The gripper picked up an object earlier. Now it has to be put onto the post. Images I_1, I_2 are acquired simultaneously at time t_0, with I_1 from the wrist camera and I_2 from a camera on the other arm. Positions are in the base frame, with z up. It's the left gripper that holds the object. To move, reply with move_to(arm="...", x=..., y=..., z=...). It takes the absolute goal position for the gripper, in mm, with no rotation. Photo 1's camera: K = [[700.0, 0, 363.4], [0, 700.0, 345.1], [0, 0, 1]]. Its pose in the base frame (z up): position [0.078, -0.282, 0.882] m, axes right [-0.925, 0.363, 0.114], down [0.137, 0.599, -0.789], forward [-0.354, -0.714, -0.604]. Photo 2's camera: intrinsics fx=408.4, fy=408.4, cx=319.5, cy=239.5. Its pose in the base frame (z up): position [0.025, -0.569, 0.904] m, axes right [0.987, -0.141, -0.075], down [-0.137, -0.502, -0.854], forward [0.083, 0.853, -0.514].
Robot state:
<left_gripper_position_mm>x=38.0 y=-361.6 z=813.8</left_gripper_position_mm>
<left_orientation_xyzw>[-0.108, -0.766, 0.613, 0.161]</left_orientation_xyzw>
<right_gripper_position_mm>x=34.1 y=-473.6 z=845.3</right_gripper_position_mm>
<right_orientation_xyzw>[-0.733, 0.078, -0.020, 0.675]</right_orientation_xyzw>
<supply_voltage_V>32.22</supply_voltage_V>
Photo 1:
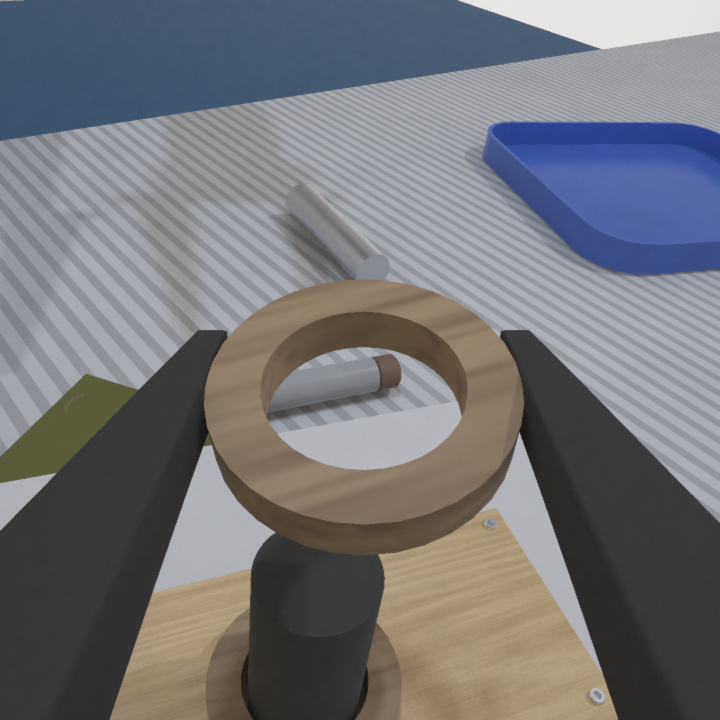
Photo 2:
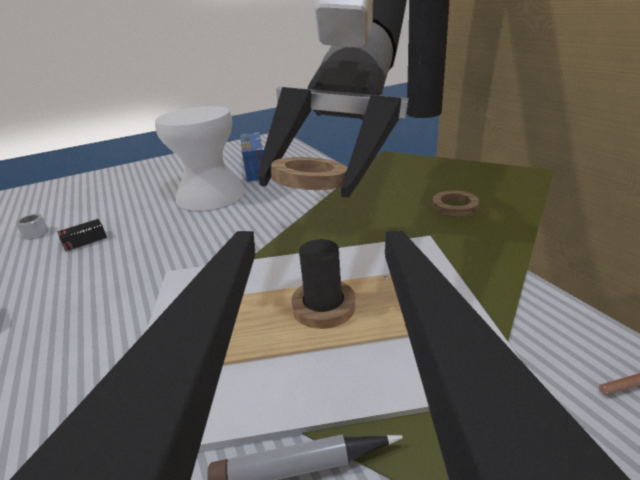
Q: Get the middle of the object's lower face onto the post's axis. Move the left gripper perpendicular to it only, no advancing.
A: move_to(arm="left", x=39.5, y=-367.1, z=813.8)
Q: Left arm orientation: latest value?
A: [-0.108, -0.766, 0.613, 0.161]
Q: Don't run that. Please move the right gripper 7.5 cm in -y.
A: move_to(arm="right", x=34.1, y=-548.6, z=845.3)
